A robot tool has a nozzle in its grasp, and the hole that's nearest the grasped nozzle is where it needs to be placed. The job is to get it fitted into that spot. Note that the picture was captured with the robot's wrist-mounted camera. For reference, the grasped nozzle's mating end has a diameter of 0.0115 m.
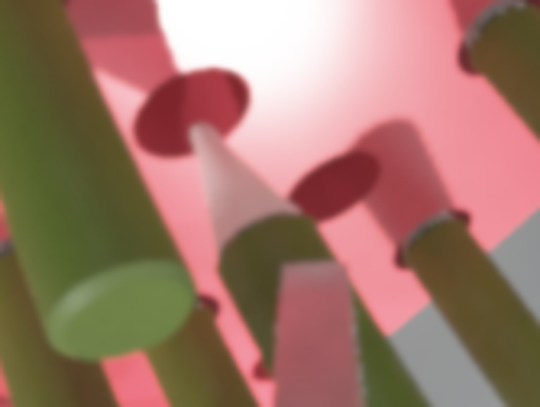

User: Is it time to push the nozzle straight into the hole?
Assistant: Yes. It's lined up and straight, so slide it straight in.
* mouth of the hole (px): (193, 114)
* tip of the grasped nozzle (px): (199, 129)
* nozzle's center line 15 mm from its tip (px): (248, 217)
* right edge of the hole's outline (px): (250, 83)
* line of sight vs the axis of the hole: 51°
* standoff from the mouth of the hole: 2.9 mm
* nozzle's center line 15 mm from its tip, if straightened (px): (249, 217)
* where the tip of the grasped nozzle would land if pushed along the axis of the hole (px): (191, 114)
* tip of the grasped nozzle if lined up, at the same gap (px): (201, 129)
